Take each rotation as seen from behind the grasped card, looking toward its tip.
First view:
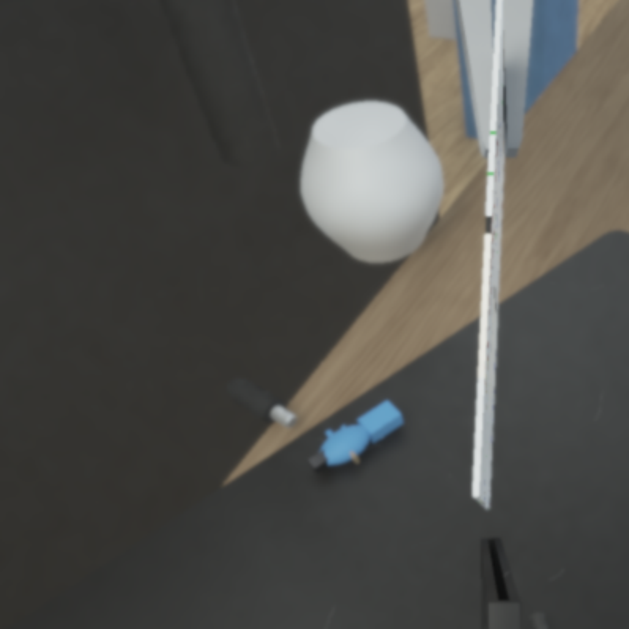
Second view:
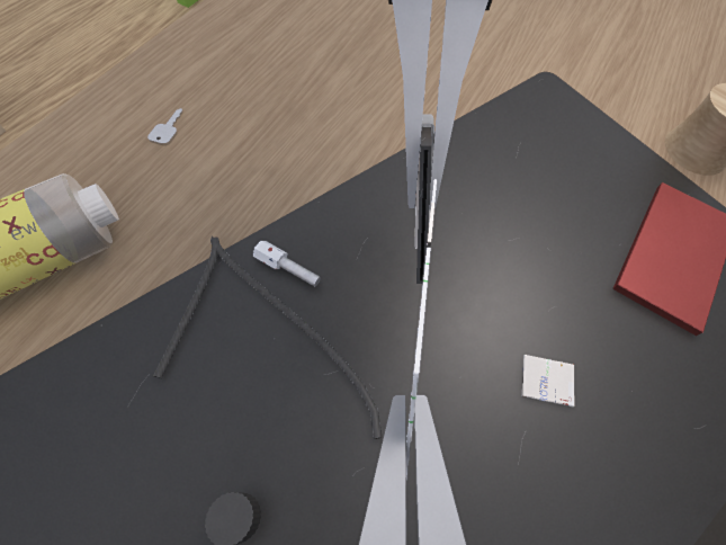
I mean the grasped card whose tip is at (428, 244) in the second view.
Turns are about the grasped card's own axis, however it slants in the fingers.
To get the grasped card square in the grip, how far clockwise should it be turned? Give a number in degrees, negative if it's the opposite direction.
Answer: -4.7
